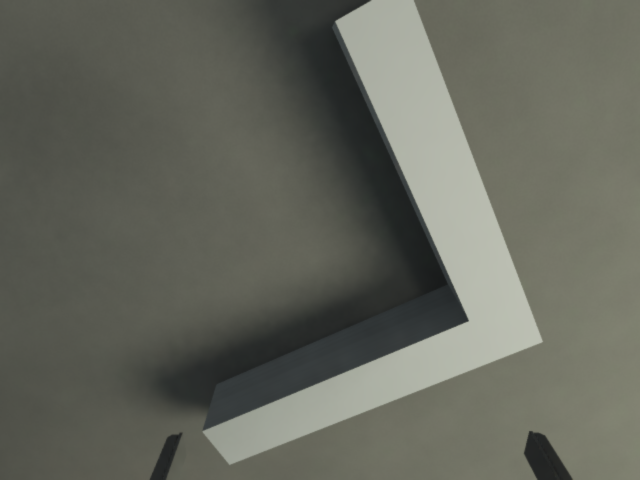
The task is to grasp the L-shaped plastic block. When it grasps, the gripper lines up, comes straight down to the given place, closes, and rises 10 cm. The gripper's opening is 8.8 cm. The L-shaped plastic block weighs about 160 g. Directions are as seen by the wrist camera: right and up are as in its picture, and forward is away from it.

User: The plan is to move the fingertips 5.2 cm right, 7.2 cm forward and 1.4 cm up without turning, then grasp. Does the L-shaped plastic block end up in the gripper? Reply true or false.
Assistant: true
